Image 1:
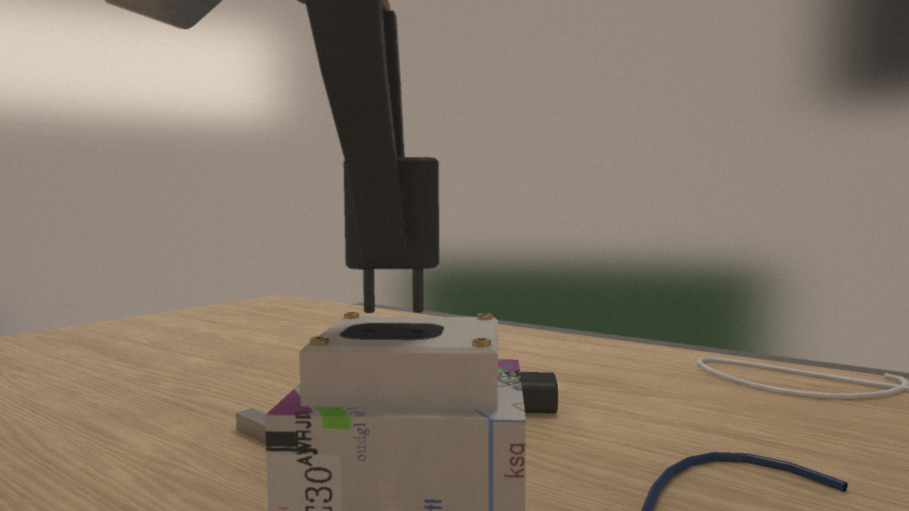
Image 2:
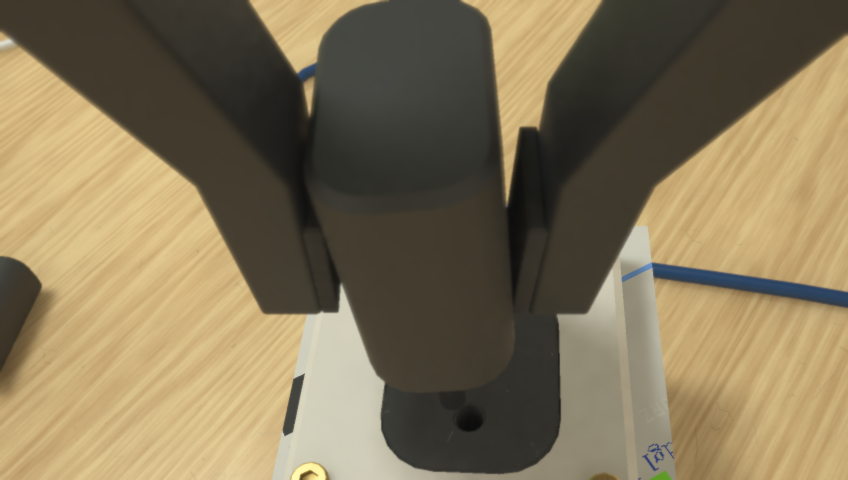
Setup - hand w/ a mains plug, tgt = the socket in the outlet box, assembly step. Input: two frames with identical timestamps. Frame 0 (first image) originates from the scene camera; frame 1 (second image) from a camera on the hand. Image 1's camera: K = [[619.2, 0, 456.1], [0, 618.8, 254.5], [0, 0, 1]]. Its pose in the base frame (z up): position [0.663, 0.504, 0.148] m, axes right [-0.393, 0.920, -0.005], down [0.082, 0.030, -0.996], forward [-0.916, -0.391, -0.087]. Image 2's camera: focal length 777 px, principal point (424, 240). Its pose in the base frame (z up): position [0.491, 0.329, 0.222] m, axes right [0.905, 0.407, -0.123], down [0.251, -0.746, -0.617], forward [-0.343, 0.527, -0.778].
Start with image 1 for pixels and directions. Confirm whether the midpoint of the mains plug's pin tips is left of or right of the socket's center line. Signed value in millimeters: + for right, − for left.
+0.4

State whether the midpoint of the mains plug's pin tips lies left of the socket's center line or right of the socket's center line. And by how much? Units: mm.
0.4 mm right

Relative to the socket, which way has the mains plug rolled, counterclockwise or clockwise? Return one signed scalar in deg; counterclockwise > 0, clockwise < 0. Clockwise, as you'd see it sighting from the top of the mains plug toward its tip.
+5

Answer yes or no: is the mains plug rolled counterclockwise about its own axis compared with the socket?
Yes

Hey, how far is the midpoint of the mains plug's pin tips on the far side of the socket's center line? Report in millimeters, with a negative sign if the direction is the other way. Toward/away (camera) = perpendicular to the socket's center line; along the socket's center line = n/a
+3.0

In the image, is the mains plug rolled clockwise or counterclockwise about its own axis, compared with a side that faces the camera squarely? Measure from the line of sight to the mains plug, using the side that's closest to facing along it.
Clockwise

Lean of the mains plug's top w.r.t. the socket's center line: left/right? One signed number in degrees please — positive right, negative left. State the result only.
0

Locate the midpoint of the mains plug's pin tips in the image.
(393, 312)

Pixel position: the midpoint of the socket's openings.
(392, 330)

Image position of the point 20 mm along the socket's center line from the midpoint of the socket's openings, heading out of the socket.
(392, 279)

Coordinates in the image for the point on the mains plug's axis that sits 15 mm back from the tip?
(393, 273)

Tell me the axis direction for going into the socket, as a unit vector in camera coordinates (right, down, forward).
[0.00, 1.00, 0.09]

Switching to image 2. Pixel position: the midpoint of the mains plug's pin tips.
(451, 349)

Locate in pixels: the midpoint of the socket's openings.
(471, 368)

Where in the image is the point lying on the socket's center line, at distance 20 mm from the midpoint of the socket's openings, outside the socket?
(462, 306)

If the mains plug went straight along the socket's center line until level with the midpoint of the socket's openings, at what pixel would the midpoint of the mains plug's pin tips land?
(454, 368)

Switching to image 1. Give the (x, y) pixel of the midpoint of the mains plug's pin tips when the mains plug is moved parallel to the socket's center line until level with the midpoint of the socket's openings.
(394, 329)
